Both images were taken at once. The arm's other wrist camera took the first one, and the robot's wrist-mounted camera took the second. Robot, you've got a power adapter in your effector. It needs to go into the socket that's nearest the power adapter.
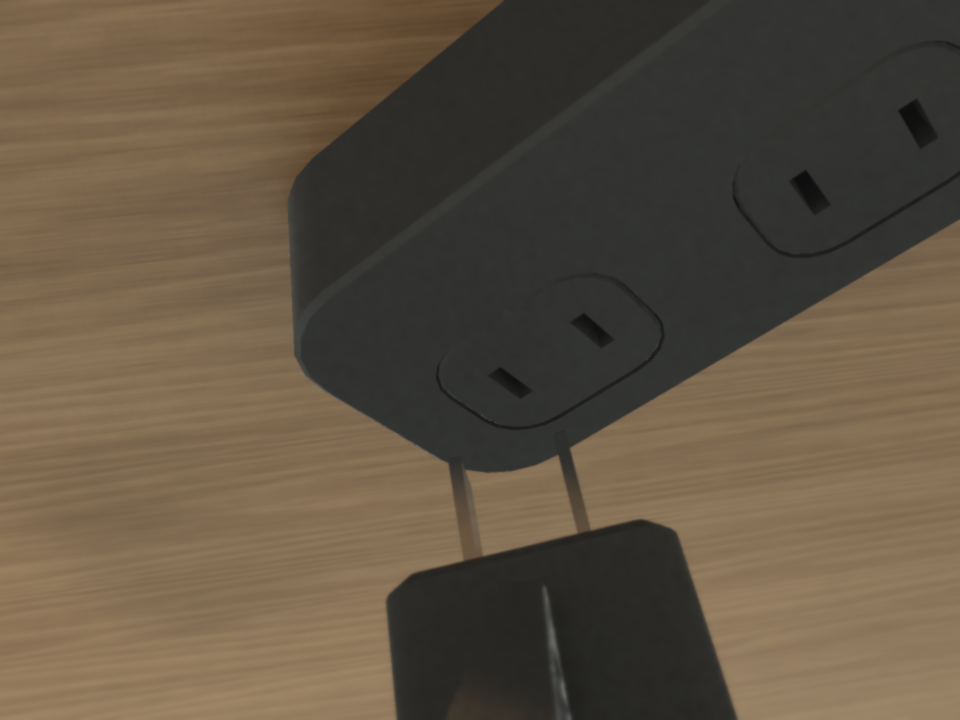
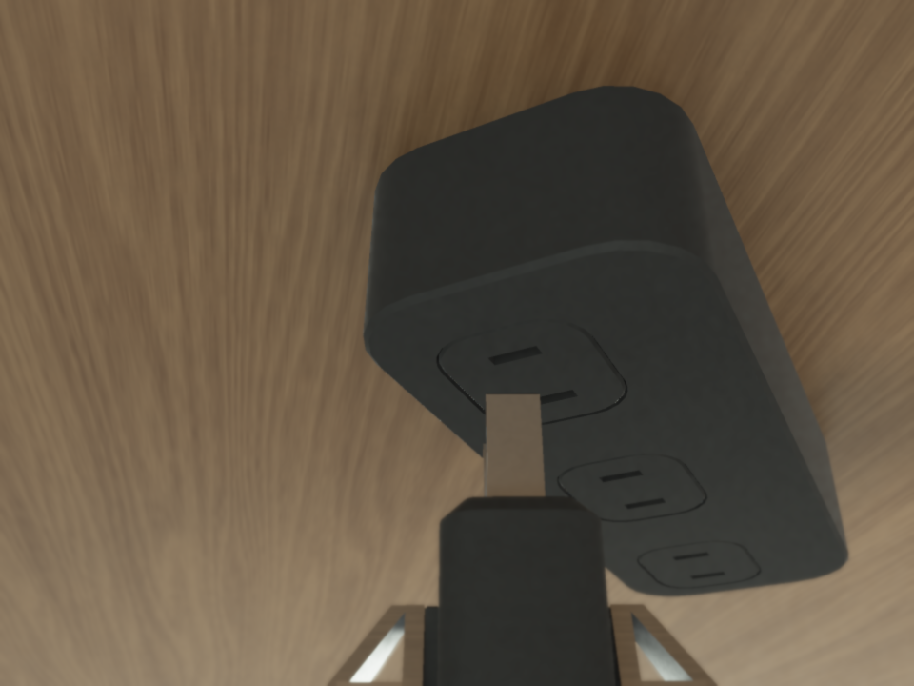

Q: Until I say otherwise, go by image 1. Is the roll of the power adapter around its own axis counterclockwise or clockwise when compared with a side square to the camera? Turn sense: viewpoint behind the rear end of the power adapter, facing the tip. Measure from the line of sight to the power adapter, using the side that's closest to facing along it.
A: counterclockwise
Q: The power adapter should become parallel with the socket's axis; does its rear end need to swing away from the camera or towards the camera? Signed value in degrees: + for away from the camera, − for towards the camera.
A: 1.0
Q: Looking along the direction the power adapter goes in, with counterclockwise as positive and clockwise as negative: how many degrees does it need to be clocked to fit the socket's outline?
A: 27.1°
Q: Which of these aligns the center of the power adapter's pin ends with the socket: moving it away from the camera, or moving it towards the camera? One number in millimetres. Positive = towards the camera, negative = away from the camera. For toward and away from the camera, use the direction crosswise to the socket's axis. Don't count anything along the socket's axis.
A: 3.9
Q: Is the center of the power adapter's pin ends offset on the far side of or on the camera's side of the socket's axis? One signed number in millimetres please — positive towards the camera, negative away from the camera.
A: -3.9
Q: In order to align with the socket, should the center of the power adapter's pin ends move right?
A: yes
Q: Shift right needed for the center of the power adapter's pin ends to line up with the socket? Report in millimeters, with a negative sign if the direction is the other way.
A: 7.6
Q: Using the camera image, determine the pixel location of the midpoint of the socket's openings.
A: (550, 357)
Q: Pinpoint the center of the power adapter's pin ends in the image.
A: (510, 458)
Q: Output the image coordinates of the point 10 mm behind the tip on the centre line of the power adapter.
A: (525, 528)
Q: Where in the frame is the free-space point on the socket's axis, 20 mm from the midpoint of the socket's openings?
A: (587, 491)
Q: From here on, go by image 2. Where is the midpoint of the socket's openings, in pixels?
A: (534, 377)
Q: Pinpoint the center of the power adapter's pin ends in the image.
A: (509, 420)
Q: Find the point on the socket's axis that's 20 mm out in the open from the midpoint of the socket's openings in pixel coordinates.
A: (538, 517)
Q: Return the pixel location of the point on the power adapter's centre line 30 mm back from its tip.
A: (518, 670)
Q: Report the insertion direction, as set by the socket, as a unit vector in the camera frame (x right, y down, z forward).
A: [0.01, -0.85, 0.53]
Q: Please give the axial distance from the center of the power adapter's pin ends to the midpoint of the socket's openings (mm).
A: 10.5 mm
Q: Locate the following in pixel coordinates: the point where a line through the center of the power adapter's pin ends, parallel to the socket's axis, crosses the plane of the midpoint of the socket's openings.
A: (508, 347)
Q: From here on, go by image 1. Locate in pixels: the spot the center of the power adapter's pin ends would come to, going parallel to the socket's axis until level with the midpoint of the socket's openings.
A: (496, 391)
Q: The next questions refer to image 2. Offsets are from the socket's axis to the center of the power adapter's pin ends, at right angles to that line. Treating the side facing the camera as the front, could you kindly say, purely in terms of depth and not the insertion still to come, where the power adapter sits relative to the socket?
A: In front of it
